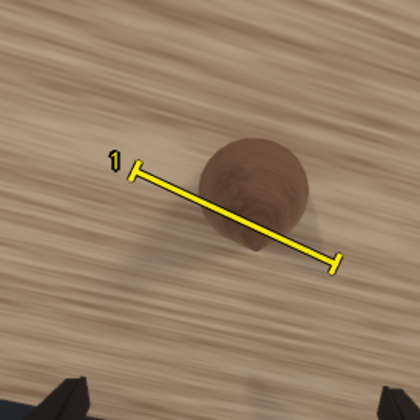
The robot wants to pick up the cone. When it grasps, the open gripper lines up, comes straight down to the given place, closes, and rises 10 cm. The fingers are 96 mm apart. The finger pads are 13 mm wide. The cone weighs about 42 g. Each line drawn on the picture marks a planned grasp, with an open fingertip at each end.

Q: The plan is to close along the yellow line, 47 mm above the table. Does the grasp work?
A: Yes
